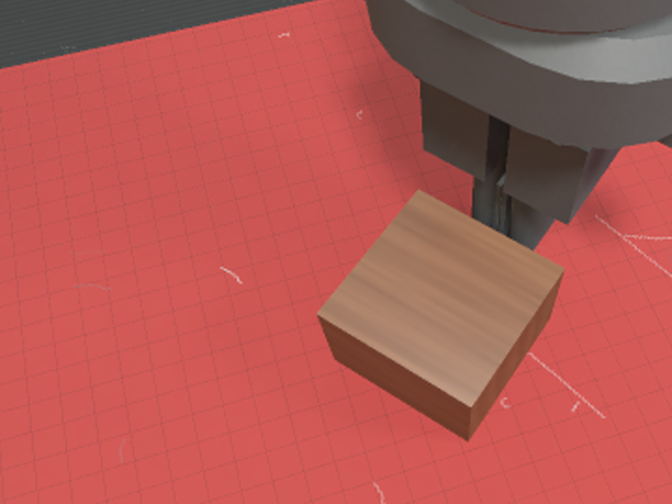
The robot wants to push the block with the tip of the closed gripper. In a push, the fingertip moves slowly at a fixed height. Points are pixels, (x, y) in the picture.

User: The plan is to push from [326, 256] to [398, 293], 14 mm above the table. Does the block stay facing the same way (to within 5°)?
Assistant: Yes.
